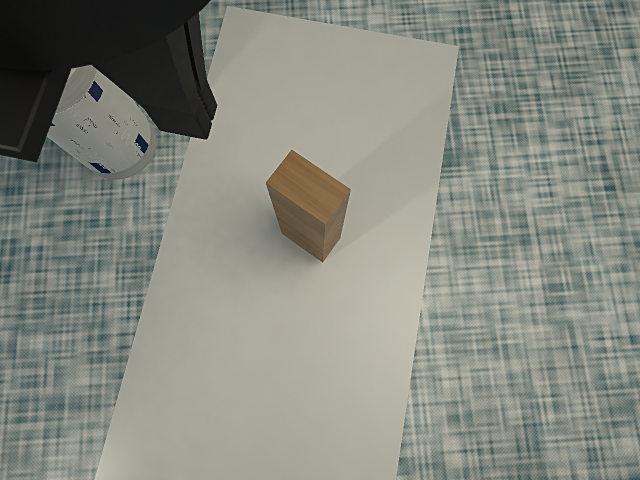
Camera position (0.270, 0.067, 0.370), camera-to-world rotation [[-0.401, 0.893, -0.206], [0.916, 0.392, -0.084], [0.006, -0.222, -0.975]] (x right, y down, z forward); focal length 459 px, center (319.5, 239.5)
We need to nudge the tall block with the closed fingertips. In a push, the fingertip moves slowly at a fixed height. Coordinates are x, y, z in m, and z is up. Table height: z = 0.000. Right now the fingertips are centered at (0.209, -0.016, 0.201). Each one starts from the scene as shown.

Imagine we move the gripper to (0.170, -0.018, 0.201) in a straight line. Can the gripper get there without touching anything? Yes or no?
Yes

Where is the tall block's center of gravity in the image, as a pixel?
(309, 215)

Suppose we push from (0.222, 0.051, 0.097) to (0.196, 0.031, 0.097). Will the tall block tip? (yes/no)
yes
